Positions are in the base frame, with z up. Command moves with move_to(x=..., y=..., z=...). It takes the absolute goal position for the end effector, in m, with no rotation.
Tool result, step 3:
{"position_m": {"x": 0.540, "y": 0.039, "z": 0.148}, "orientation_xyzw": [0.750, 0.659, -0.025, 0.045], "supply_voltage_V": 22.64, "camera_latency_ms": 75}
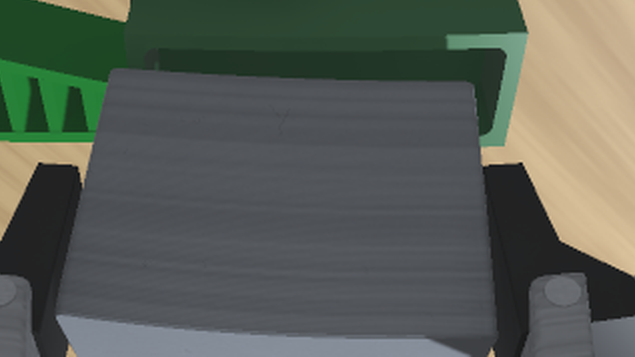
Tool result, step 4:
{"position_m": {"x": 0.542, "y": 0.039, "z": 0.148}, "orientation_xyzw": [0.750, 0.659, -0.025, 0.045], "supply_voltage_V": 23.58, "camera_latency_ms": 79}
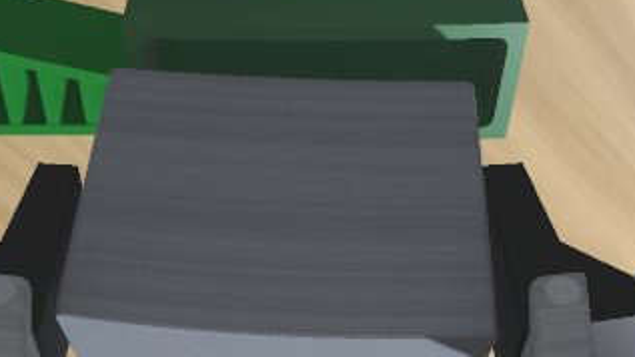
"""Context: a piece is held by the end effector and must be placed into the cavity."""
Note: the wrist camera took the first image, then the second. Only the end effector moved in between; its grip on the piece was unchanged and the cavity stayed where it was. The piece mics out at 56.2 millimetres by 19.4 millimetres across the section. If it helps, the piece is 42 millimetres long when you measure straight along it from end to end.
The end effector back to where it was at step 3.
move_to(x=0.540, y=0.039, z=0.148)
